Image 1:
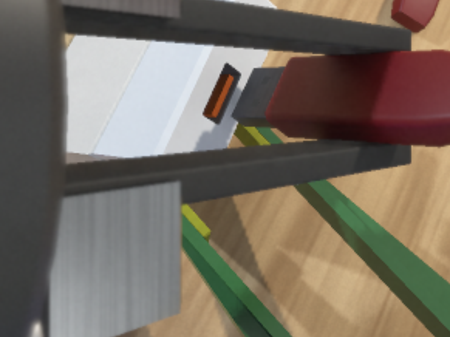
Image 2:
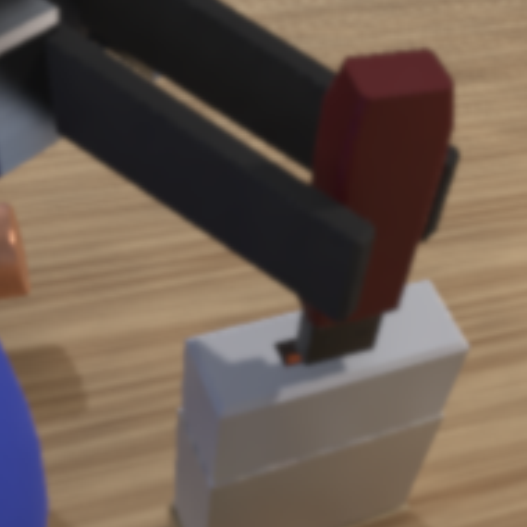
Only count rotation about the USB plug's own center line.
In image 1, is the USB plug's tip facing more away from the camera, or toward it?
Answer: Away
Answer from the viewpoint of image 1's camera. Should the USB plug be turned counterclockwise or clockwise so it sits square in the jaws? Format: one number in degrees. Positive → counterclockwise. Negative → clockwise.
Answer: +31.3
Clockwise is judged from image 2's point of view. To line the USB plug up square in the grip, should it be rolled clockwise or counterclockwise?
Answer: Counterclockwise
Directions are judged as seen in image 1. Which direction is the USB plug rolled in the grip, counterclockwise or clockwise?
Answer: Clockwise
